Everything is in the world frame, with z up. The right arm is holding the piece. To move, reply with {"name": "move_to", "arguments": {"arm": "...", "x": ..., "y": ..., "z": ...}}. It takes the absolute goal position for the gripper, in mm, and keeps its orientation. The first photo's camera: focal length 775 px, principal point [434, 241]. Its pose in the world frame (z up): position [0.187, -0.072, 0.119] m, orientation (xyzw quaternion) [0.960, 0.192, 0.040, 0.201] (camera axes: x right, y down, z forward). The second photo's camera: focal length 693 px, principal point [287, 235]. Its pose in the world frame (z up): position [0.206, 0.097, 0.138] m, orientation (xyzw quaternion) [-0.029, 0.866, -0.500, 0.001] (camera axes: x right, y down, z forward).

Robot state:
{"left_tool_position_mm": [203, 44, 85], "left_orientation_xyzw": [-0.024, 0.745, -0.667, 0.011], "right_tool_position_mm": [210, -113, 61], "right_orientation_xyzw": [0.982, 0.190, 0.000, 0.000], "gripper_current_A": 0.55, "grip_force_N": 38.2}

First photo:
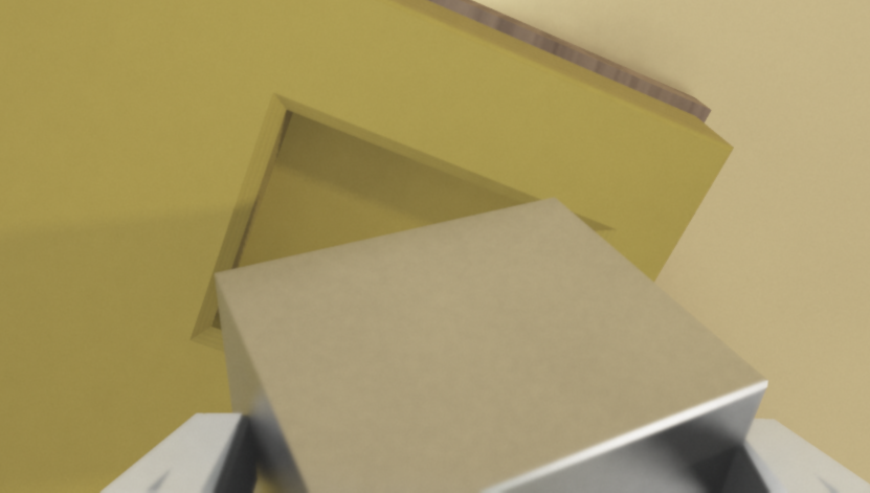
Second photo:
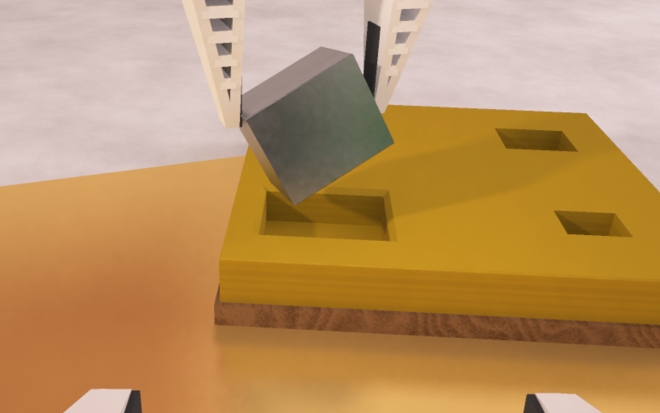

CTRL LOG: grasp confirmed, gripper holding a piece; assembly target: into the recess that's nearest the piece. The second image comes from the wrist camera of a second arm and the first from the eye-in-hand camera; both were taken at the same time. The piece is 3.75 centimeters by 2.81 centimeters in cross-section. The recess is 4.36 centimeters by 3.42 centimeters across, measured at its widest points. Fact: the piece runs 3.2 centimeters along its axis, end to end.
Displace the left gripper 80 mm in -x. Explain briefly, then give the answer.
Now at [203, 44, 85]
Move by [-80, 0, 0]
x: 203 - 80 = 123
y: 44 + 0 = 44
z: 85 + 0 = 85
Answer: {"name": "move_to", "arguments": {"arm": "left", "x": 123, "y": 44, "z": 85}}
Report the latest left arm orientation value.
[-0.024, 0.745, -0.667, 0.011]
